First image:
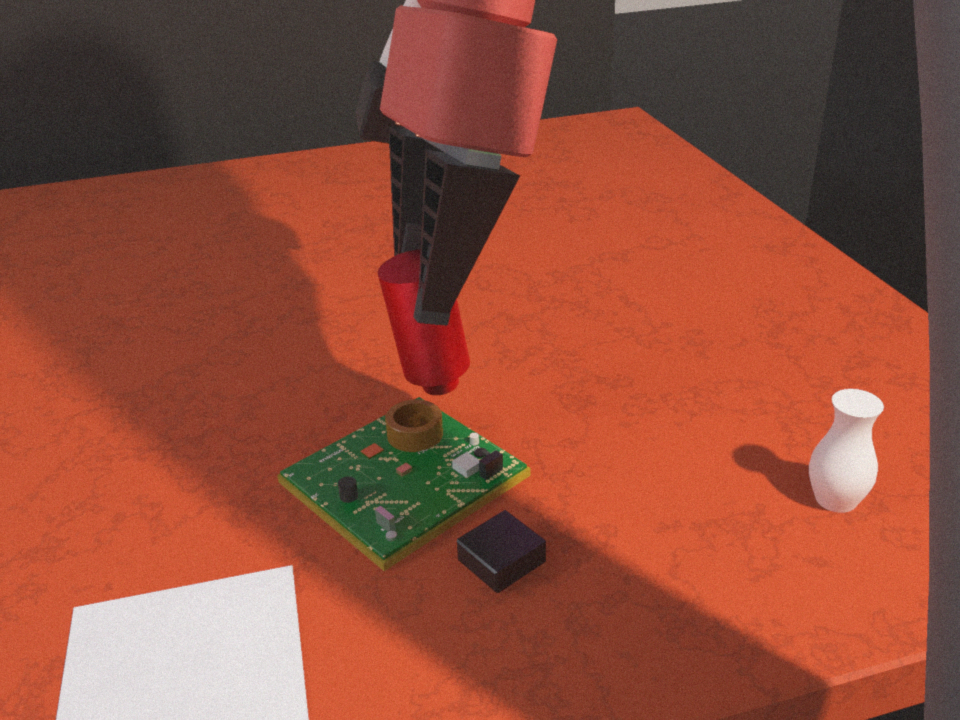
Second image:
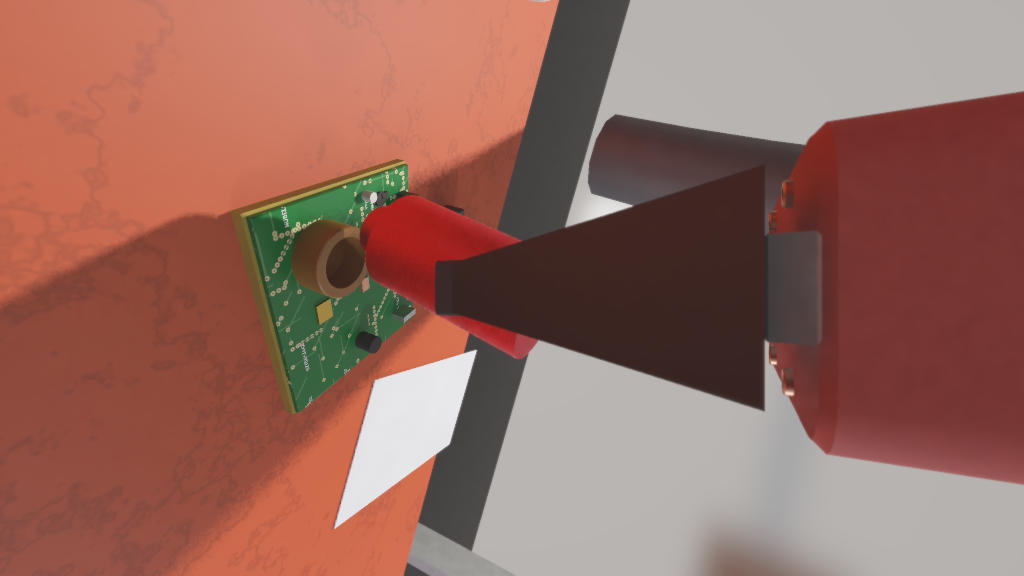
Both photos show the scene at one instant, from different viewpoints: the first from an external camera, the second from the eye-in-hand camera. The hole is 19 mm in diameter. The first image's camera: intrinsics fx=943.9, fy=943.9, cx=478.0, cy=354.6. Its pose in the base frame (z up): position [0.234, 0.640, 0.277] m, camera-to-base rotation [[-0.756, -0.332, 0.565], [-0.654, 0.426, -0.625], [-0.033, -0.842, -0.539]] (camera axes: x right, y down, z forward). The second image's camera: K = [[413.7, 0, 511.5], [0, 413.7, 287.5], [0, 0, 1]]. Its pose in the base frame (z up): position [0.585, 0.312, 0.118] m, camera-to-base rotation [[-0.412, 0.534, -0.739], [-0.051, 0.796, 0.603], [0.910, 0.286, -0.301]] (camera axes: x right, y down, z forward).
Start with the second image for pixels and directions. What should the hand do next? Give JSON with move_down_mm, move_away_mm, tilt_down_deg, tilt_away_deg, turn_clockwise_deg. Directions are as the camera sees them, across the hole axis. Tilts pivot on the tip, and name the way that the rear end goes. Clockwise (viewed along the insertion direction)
{"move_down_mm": 14.2, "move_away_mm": 4.7, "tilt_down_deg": -8, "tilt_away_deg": 2, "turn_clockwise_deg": 0}
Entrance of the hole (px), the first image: (413, 415)
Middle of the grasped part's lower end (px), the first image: (441, 385)
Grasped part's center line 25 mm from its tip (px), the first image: (430, 339)
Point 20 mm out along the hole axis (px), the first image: (410, 379)
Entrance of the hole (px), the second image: (346, 262)
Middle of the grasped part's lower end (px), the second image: (378, 229)
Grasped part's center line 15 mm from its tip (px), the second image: (413, 246)
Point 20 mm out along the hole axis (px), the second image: (393, 278)
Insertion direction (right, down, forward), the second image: [-0.91, -0.29, 0.30]
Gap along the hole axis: 11.8 mm
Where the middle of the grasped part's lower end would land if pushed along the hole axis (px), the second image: (350, 221)
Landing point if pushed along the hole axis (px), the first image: (442, 405)
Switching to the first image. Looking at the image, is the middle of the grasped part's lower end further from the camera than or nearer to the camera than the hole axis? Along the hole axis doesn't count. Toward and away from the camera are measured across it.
Further
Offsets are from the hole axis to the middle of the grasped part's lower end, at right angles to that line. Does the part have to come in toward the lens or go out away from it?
in
